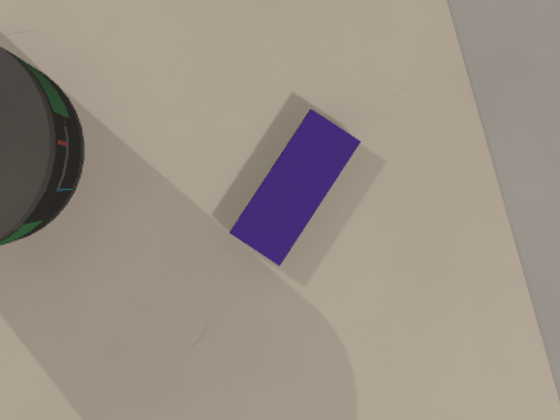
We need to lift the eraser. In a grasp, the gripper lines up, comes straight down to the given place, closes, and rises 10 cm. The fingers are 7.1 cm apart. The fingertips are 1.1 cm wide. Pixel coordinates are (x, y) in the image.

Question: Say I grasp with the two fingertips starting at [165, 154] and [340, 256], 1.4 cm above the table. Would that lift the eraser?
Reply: No
